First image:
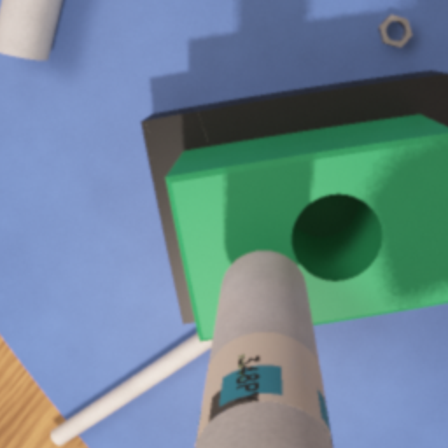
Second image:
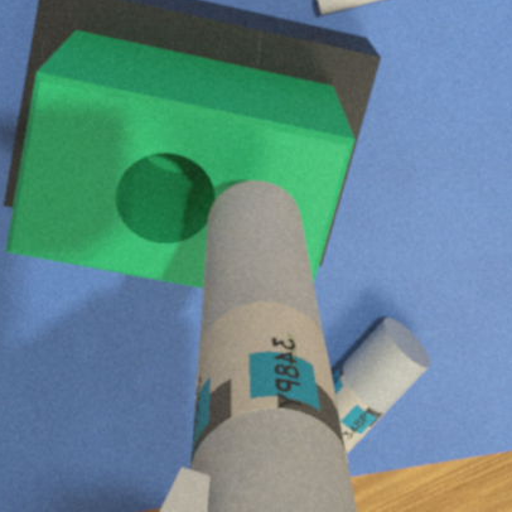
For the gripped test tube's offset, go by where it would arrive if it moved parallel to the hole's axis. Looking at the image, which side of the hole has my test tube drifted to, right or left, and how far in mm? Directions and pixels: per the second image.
Right, 19.9 mm
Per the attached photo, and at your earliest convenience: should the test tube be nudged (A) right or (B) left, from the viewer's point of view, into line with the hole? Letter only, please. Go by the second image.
B
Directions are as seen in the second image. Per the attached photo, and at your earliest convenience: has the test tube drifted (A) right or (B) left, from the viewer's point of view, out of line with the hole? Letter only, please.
A
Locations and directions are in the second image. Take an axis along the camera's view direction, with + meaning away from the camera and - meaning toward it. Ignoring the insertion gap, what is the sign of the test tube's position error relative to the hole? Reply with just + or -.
-
